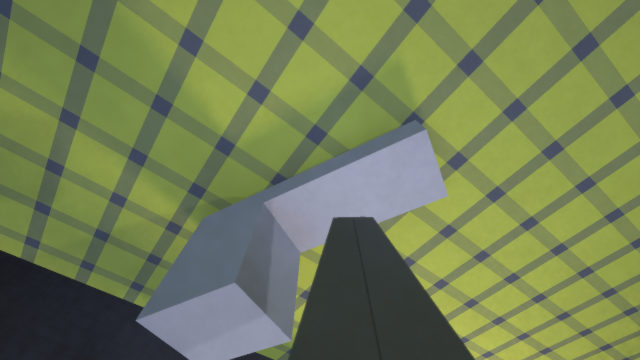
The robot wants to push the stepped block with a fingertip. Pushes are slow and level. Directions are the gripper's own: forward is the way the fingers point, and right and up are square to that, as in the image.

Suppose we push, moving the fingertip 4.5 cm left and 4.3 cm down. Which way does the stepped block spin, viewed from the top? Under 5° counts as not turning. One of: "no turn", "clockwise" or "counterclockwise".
no turn

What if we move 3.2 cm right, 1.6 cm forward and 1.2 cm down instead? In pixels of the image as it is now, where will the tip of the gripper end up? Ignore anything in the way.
(419, 223)

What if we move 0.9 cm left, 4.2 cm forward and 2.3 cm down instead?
(326, 212)

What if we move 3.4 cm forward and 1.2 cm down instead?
(345, 202)
